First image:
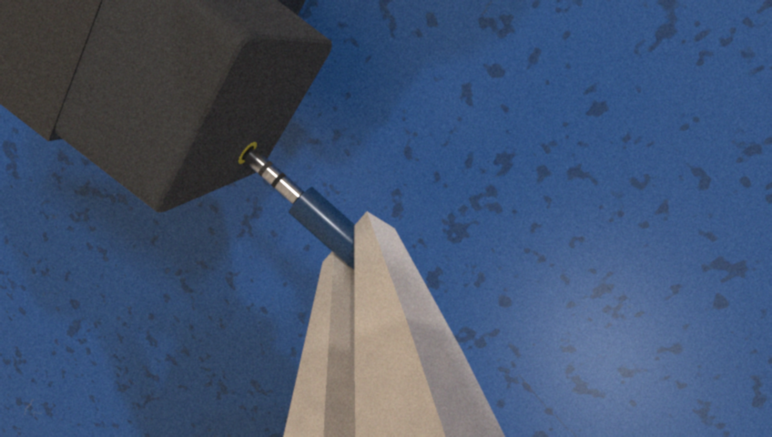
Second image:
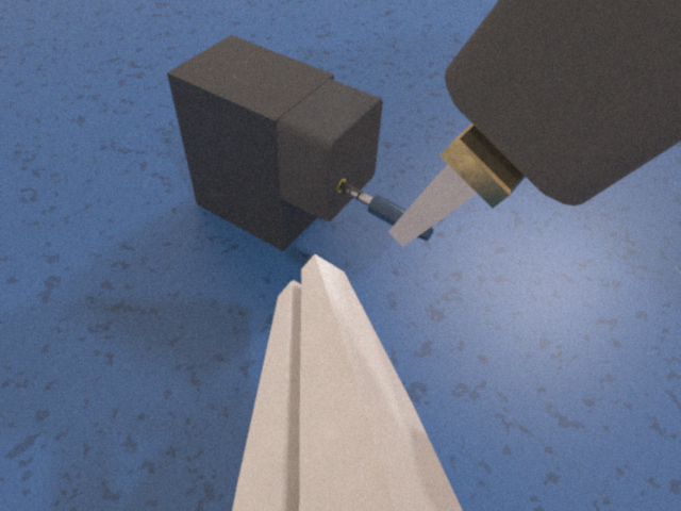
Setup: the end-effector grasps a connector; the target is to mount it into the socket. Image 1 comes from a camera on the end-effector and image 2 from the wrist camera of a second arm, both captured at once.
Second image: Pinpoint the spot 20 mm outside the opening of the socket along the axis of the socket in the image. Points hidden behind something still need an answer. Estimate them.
(389, 208)
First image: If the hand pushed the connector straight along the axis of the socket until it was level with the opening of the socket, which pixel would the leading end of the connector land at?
(247, 152)
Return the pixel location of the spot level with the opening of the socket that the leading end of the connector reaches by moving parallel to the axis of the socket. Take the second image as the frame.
(341, 185)
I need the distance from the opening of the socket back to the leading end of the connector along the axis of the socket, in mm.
0.3 mm
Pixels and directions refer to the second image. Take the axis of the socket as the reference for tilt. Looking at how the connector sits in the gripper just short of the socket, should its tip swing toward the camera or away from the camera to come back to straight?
Its tip should swing 3° toward the camera.
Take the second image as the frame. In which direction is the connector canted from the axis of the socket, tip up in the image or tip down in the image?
up
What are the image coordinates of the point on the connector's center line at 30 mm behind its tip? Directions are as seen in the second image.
(411, 224)
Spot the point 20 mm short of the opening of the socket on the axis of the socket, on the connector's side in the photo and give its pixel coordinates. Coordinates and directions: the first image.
(326, 213)
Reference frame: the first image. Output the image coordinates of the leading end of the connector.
(248, 153)
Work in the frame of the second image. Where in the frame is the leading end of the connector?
(342, 185)
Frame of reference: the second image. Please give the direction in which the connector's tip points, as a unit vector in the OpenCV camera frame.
[-0.79, -0.49, 0.38]
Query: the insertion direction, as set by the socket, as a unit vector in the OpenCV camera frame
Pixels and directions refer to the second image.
[-0.83, -0.44, 0.34]
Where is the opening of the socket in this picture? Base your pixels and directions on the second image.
(341, 185)
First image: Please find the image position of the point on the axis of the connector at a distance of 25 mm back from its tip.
(341, 235)
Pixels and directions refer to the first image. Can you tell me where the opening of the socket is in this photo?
(247, 152)
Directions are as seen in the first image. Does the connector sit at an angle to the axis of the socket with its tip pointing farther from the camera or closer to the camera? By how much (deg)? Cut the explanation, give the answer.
closer, 2°
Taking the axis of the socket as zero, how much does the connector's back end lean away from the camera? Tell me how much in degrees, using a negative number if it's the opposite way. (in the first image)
2
